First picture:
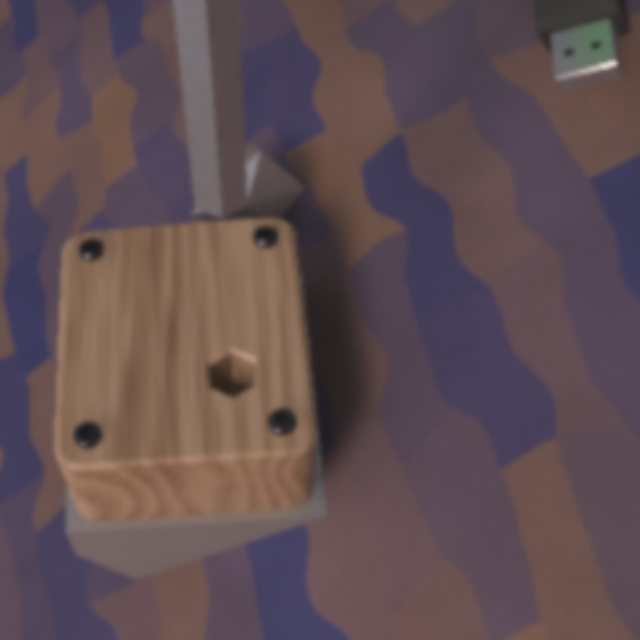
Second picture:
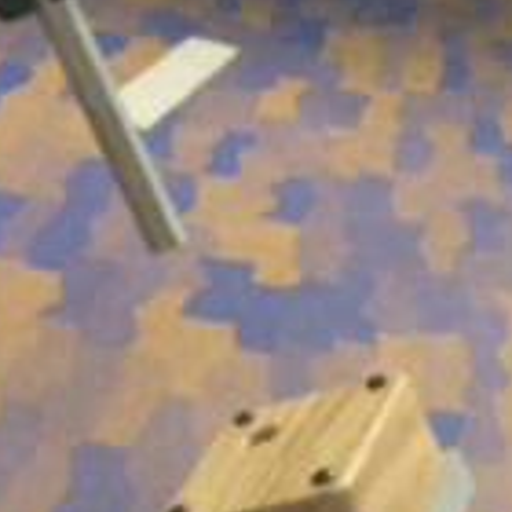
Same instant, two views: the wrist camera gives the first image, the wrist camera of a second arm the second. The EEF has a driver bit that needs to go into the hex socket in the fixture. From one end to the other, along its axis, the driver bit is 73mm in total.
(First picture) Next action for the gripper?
It's lined up and straight, so push it straight in.
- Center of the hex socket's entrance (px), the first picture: (232, 372)
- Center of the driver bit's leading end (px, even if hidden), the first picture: (221, 198)
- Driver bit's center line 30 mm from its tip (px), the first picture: (207, 17)
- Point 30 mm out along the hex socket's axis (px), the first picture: (223, 257)
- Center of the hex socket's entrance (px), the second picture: (260, 436)
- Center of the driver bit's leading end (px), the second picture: (169, 247)
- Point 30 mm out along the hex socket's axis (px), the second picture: (197, 304)
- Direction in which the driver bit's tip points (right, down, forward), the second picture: [0.41, 0.87, 0.28]
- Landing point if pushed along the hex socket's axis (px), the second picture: (259, 436)
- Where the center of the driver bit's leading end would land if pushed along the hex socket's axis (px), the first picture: (233, 373)
